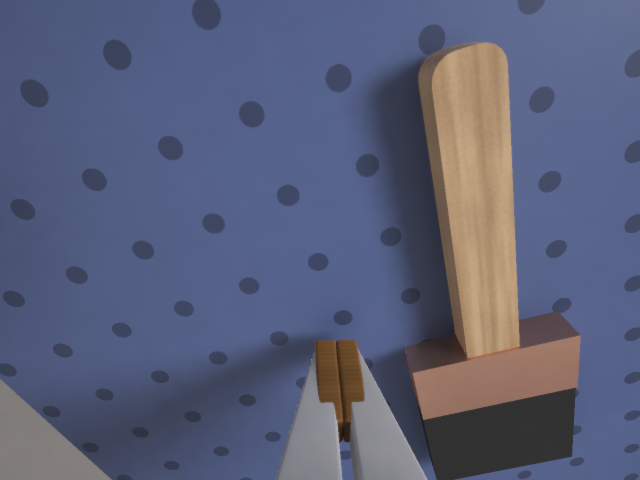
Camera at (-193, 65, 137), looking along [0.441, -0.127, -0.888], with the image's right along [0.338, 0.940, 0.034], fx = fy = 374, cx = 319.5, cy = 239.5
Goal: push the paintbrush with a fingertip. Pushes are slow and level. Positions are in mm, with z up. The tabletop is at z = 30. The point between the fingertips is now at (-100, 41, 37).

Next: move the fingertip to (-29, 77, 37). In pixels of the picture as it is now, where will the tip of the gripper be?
(469, 442)

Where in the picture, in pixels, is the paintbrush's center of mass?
(487, 353)

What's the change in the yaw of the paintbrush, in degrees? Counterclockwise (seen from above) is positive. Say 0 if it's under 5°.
14
